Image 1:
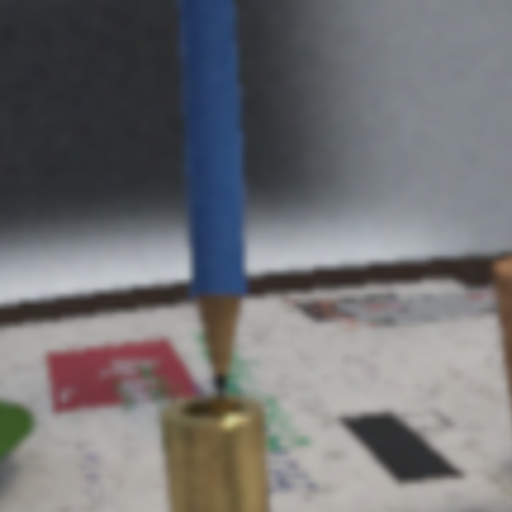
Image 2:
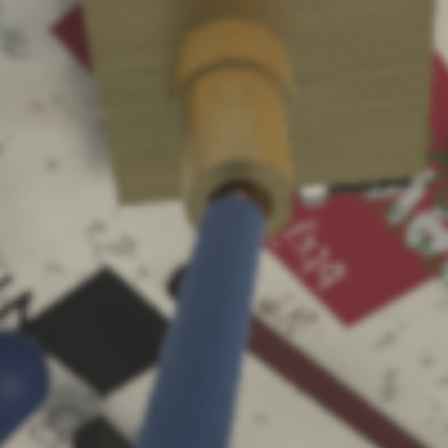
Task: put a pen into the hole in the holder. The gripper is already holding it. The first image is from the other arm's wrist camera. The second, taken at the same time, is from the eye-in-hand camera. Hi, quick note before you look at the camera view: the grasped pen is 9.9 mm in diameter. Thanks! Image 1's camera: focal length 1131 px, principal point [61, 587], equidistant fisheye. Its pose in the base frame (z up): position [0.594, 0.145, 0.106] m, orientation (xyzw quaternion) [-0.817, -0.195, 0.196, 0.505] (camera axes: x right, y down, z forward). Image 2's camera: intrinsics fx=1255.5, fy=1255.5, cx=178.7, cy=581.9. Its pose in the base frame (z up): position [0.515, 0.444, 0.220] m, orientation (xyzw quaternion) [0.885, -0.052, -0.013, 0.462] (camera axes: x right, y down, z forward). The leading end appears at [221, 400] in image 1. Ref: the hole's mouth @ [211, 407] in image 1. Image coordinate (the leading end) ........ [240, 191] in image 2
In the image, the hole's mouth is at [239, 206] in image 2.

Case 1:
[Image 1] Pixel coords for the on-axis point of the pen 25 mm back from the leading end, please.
[217, 257]

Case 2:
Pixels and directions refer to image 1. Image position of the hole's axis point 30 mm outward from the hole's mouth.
[195, 231]

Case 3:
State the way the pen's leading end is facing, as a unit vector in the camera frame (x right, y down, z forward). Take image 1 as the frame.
[0.01, 1.00, 0.07]

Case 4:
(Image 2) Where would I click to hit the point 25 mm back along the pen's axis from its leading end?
[228, 245]

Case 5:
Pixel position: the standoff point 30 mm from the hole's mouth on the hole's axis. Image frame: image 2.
[249, 336]

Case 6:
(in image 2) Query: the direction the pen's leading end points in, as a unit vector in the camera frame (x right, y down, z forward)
[0.11, -0.57, 0.81]

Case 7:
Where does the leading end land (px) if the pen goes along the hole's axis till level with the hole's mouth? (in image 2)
[240, 189]

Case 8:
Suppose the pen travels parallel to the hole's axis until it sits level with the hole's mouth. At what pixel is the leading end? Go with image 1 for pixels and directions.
[221, 402]

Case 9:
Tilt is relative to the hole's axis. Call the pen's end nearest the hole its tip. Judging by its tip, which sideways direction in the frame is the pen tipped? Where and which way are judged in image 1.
Left

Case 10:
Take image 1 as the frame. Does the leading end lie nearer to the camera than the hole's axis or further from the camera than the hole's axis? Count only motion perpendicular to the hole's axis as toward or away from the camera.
Further

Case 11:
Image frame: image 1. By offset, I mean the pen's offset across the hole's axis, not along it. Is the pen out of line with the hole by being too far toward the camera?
No

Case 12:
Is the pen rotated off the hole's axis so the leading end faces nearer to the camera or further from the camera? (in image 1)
Nearer

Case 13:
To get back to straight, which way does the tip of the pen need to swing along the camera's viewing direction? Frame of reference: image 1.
Away from the camera

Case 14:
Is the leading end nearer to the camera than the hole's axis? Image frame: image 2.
Yes

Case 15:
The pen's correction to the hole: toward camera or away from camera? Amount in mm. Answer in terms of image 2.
Away from camera, 3.3 mm.
